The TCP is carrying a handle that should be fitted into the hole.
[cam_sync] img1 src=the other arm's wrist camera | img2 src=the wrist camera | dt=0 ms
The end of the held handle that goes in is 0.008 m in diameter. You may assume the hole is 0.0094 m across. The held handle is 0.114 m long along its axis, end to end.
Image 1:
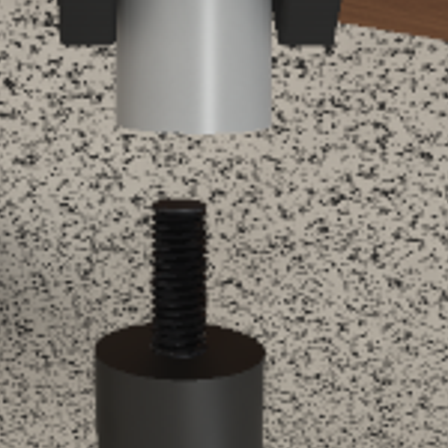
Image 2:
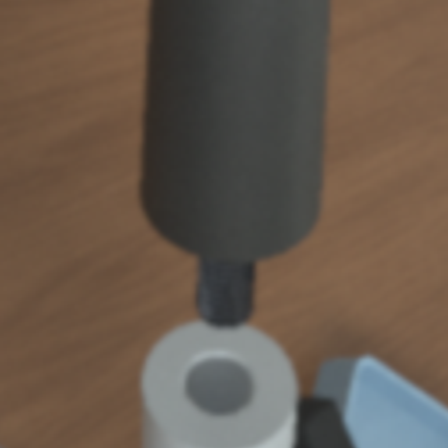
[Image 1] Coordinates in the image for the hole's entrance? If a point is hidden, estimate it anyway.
(193, 123)

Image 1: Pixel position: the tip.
(178, 203)

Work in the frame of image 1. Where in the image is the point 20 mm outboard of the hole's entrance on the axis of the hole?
(193, 271)

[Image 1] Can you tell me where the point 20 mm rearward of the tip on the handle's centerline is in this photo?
(179, 349)

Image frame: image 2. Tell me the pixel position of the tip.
(224, 308)

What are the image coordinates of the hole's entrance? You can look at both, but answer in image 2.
(219, 382)

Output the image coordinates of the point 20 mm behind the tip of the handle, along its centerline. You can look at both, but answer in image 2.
(230, 191)

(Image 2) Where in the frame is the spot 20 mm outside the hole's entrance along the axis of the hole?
(224, 271)

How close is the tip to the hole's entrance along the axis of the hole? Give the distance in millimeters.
11 mm

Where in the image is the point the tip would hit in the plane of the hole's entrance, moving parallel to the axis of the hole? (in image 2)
(221, 367)

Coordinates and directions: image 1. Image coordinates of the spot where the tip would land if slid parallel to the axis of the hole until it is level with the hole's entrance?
(178, 122)

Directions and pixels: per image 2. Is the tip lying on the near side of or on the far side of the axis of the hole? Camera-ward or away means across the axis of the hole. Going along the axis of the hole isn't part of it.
far side

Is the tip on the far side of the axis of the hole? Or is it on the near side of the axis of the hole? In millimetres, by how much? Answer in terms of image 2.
2 mm to the far side

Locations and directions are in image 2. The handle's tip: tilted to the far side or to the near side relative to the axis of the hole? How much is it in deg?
0°

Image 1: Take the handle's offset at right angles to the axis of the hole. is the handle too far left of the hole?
yes

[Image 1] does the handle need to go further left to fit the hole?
no
